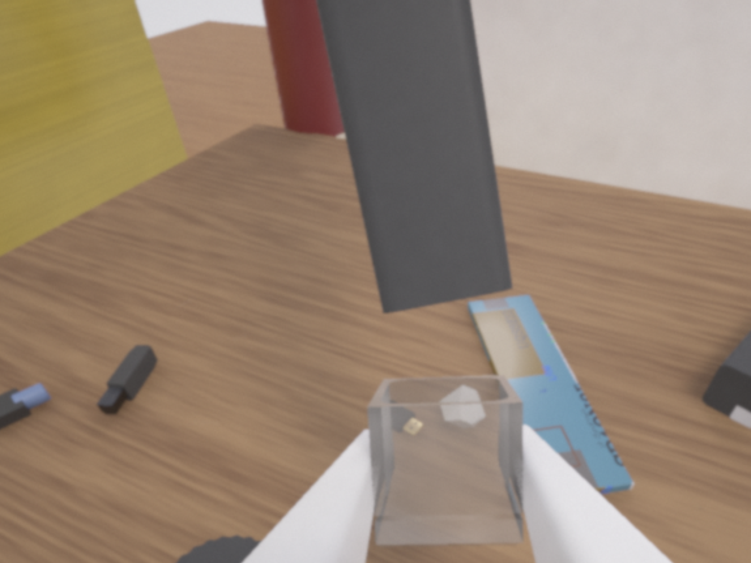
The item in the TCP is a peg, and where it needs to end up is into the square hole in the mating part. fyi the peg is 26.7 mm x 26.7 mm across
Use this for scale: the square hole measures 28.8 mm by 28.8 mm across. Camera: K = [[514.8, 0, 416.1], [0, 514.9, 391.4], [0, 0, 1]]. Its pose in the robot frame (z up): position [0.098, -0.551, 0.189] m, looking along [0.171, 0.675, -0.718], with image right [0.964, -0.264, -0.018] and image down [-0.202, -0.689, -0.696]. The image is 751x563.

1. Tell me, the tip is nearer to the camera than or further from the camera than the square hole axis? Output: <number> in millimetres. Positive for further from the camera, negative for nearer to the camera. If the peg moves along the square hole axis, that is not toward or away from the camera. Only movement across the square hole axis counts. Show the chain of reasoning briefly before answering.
Tip at (447, 295), square hole at (444, 389)
Gap along the axis ≈ 22.4 mm
Pushed straight in, it lands at (449, 395)
Its miss has a component of 6.5 px nearer to the camera
Scale that way ≈ 0.88 px/mm
Offset = 6.5 / 0.88 = 7.4 mm
Final answer: -7.4
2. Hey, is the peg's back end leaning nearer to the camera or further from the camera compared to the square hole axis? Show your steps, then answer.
If it were straight, the peg would be seen about 89° from end-on
It's seen about 85° from end-on
Its back end leans 89 - 85 = 4° nearer to the camera, so its tip points further from the camera
Final answer: Nearer
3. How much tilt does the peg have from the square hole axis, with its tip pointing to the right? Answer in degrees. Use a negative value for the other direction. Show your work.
Tip at (447, 295)
50 mm back along its center line: (401, 41)
If it were straight, that would be at (439, 42)
The difference has a component of 38.0 px to the left
At about 5.06 px/mm, that's 38.0 / 5.06 = 7.5 mm
Its back end leans asin(7.5 / 50) = 9° that way, so its tip points to the right
Final answer: 9
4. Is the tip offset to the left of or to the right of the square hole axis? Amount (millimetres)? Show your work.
Tip at (447, 295), square hole at (444, 389)
Gap along the axis ≈ 22.4 mm
Pushed straight in, it lands at (449, 395)
Its miss has a component of 5.7 px to the right
Scale that way ≈ 4.24 px/mm
Offset = 5.7 / 4.24 = 1.3 mm
Final answer: Right, 1.3 mm
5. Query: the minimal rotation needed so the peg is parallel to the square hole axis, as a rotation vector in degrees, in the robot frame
[-1, 8, -5]
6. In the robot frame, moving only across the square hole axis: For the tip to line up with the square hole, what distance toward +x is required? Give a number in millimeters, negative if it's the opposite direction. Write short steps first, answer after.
Move to the right ≈ -1.3 mm, along [0.96, -0.28, 0.05]
Move further from the camera ≈ 7.5 mm, along [0.26, 0.79, -0.56]
x: -1.3 × 0.96 + 7.5 × 0.26 = 0.7 mm
Final answer: 0.7
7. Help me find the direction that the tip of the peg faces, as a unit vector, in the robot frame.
[0.04, -0.53, -0.85]
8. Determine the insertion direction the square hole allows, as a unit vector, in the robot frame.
[-0.12, -0.55, -0.83]
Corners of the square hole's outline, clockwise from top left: (390, 380), (497, 376), (511, 400), (378, 404)
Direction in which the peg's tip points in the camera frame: [0.19, 0.95, 0.26]
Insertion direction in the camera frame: [0.04, 0.98, 0.20]
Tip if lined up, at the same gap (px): (441, 295)
